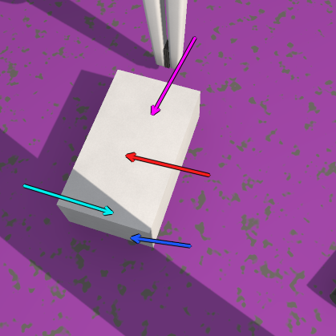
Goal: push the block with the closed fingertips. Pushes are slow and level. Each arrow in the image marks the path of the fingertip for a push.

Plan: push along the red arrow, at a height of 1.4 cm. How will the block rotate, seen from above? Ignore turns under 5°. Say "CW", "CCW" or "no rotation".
no rotation
